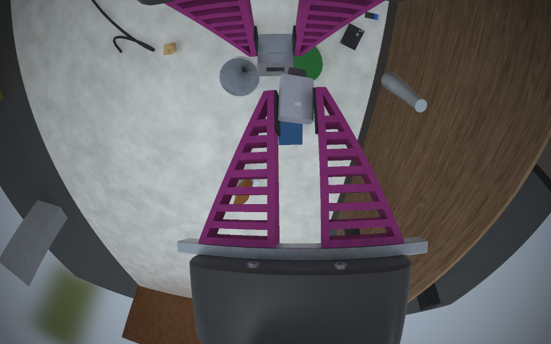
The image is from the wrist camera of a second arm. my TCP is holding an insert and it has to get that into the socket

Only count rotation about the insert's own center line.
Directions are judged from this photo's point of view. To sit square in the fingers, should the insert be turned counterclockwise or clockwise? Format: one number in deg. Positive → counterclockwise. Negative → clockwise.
21
